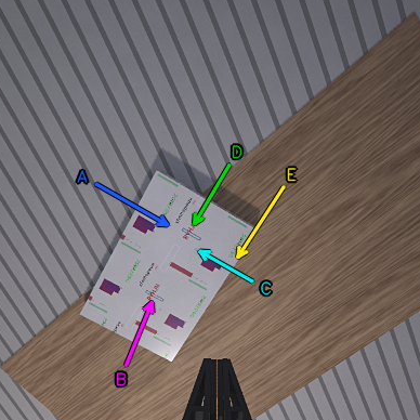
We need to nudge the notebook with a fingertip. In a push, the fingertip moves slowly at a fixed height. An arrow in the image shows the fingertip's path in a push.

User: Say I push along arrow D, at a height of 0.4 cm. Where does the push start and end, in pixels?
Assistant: From [229, 165] to [194, 223]

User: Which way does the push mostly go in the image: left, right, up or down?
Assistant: down

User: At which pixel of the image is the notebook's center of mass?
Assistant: [165, 271]

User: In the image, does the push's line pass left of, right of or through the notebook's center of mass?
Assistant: Through it

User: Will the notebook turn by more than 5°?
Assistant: No.
